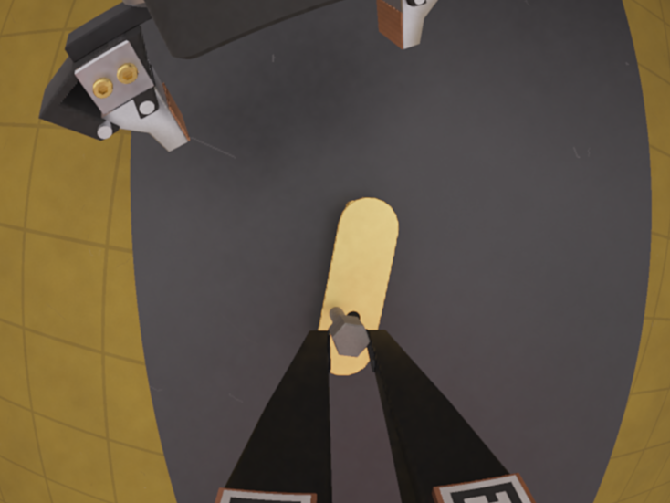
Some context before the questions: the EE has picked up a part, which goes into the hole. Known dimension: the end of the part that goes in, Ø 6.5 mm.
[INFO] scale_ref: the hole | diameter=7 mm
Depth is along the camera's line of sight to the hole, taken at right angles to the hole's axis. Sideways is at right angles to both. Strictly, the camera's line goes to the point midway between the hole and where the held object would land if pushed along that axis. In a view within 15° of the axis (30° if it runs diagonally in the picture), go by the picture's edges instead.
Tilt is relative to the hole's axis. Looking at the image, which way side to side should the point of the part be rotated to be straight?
Right
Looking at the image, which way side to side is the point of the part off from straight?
Left
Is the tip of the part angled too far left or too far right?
Too far left
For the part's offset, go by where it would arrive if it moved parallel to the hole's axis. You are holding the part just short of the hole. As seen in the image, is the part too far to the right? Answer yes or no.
No
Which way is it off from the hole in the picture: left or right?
Left
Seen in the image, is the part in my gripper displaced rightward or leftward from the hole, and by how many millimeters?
Leftward, 6 mm
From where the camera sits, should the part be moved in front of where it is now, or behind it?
behind
